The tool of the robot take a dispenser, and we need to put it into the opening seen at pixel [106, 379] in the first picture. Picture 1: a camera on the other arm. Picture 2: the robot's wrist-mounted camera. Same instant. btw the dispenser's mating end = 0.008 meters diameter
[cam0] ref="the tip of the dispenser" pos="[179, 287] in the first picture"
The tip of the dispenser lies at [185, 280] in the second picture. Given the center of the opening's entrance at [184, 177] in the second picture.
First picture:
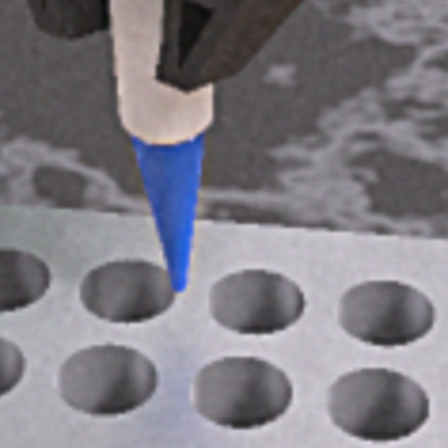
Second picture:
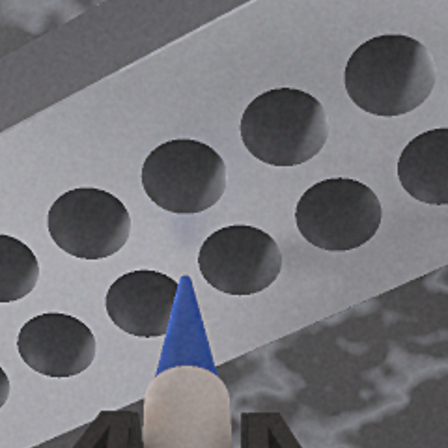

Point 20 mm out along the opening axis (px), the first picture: [98, 238]
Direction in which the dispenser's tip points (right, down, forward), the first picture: [0.05, 0.70, 0.72]
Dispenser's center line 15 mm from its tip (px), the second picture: [186, 352]
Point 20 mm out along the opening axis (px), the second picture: [179, 266]
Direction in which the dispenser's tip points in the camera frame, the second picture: [0.02, -0.36, 0.93]
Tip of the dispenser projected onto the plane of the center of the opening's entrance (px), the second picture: [186, 262]
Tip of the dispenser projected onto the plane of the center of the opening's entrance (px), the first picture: [179, 314]
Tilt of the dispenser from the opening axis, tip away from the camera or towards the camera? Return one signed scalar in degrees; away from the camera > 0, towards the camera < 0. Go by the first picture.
0
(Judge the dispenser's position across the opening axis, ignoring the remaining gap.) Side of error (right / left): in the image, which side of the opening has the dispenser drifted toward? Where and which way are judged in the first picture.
Right
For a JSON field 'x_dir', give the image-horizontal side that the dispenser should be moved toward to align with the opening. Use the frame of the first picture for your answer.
left
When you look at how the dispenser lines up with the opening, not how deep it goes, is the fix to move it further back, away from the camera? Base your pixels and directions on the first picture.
No
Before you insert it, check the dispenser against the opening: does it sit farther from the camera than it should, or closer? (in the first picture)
Farther
